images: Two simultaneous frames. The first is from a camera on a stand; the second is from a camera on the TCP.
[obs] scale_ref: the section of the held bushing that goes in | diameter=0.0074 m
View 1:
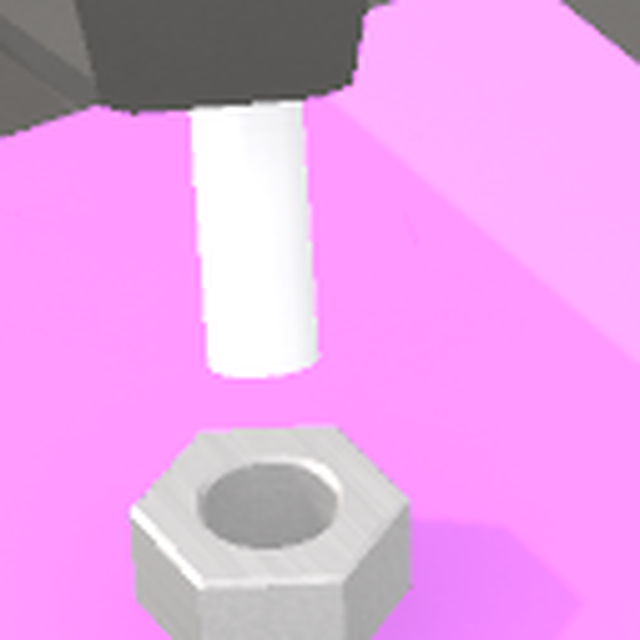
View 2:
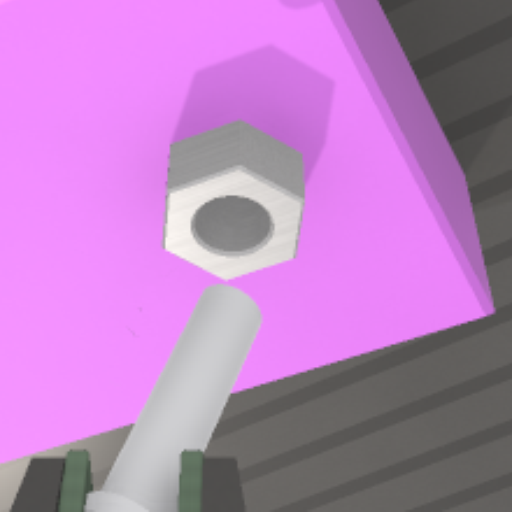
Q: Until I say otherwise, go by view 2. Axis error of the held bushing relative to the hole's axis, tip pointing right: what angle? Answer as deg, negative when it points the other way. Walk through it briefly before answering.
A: Tip at (231, 309)
20 mm back along its center line: (155, 466)
If it were straight, that would be at (227, 479)
The difference has a component of 72.8 px left
At about 10.22 px/mm, that's 72.8 / 10.22 = 7.1 mm
Its rear end leans asin(7.1 / 20) = 21° that way, so its tip points right
Final answer: +21
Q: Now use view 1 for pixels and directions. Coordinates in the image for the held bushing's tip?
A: (263, 360)
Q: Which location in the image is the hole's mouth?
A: (269, 500)
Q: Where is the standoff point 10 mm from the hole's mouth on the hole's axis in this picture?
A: (264, 386)
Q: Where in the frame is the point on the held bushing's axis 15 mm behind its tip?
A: (248, 143)
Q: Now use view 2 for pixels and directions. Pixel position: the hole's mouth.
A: (232, 226)
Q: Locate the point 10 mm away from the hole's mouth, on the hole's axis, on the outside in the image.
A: (231, 293)
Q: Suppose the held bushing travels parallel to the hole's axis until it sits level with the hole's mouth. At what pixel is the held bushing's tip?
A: (232, 226)
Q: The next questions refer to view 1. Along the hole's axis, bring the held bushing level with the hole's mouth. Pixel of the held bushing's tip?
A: (269, 501)
